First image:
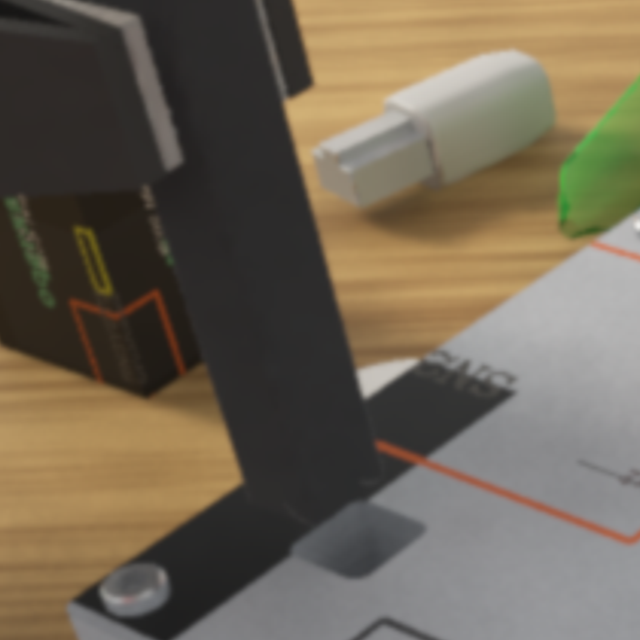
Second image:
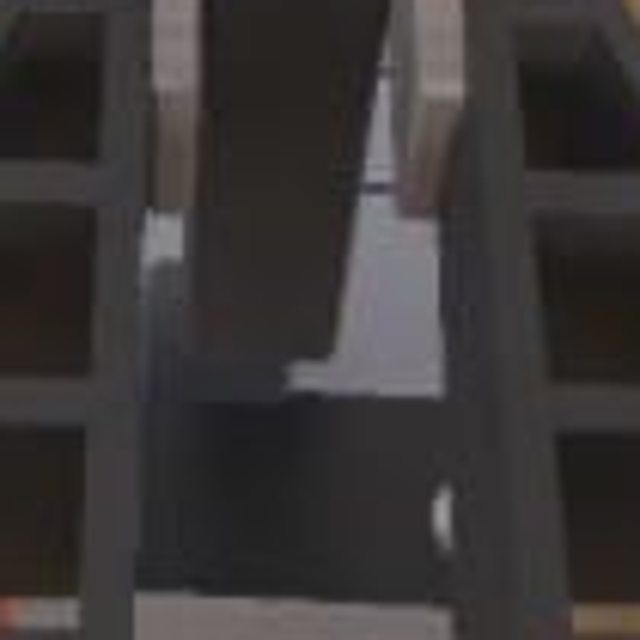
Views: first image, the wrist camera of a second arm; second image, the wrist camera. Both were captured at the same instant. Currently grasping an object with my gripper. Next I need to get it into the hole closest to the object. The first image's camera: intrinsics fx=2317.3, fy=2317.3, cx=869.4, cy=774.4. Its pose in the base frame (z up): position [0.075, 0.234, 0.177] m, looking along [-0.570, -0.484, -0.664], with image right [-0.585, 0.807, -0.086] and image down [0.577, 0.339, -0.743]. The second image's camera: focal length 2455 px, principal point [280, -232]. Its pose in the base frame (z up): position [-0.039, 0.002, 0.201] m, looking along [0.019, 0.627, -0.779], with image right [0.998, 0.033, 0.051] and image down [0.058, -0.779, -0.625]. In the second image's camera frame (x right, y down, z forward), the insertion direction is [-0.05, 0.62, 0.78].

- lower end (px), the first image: [316, 486]
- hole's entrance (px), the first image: [359, 539]
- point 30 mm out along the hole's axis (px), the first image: [280, 266]
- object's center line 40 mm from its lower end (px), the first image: [199, 91]
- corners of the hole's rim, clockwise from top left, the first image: [284, 551], [359, 497], [433, 527], [358, 583]
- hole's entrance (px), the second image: [218, 329]
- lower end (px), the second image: [259, 290]
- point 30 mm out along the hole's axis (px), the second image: [235, 97]
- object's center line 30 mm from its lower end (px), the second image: [283, 41]
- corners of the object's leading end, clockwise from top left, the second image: [183, 220], [335, 222], [338, 363], [180, 361]
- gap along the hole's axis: 7.5 mm
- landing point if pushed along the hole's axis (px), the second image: [254, 342]
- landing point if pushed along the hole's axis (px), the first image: [335, 550]
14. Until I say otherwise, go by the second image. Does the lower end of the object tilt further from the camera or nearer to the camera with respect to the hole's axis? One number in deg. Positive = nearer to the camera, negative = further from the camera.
0
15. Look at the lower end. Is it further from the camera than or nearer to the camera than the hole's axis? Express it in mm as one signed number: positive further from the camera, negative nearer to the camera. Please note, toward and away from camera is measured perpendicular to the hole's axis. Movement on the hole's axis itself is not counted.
-0.7
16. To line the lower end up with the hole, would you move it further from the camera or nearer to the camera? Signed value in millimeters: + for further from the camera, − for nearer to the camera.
+0.7
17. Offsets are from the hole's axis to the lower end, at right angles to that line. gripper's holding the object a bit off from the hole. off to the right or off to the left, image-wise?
to the right
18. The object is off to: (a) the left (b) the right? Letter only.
b
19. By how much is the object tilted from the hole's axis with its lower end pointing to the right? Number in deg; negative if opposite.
0
